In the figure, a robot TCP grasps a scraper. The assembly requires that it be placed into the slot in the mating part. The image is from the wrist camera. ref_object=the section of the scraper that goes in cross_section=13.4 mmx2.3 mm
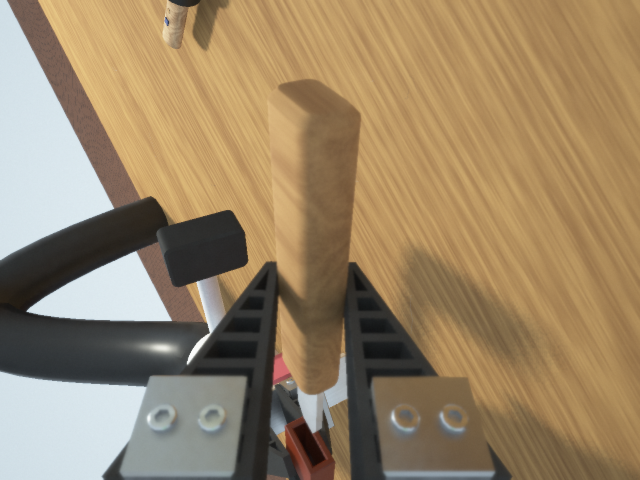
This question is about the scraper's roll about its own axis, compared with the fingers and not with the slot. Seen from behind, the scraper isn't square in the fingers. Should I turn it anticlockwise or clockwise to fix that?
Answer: clockwise
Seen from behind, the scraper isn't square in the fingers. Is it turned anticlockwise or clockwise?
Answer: anticlockwise
